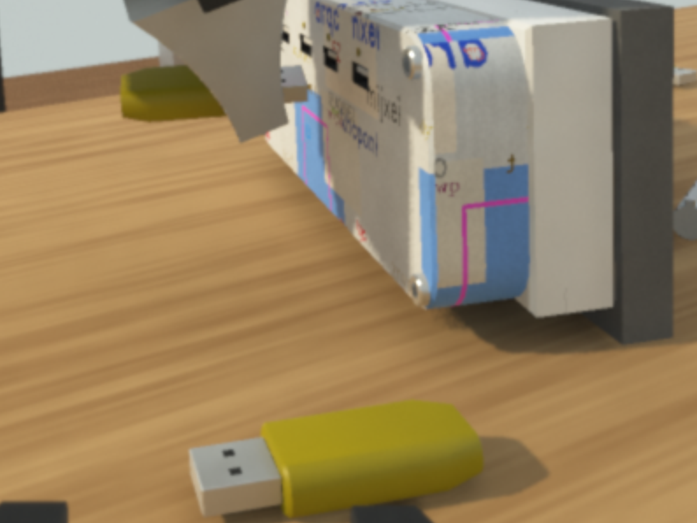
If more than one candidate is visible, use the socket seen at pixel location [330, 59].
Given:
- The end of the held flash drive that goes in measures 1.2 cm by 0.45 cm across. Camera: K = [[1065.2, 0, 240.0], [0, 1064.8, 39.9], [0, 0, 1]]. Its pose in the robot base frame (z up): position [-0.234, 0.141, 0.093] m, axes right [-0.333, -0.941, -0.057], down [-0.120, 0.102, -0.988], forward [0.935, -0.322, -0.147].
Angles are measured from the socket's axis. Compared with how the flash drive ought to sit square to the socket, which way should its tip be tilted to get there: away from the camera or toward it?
Away from the camera

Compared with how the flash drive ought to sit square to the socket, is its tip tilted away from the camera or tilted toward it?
Toward it

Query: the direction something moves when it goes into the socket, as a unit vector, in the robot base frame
[-0.15, -0.99, 0.00]

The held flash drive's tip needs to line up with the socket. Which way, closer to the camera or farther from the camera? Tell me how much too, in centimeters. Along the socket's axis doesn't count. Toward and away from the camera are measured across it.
farther, 0.69 cm

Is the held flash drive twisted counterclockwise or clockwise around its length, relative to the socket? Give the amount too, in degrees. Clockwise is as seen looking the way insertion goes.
clockwise, 13°

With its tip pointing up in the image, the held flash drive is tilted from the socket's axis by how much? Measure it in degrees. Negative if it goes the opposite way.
-1

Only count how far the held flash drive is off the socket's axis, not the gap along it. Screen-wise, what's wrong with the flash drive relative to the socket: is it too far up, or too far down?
It's too far down on the screen.

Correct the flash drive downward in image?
No

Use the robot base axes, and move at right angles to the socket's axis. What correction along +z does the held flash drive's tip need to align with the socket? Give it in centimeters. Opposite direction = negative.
0.38

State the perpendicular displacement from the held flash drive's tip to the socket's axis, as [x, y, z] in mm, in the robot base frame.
[7.7, -1.2, 3.8]

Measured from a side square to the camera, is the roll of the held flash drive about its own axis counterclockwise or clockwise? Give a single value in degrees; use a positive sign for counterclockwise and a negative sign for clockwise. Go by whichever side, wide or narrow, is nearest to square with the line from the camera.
-24
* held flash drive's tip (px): (304, 83)
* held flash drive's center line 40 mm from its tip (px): (135, 95)
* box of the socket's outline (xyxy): [323, 45, 338, 73]
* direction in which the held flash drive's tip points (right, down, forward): [1.00, -0.07, 0.06]
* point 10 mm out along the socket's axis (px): (290, 62)
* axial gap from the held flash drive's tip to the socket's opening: 0.86 cm
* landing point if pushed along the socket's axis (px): (339, 79)
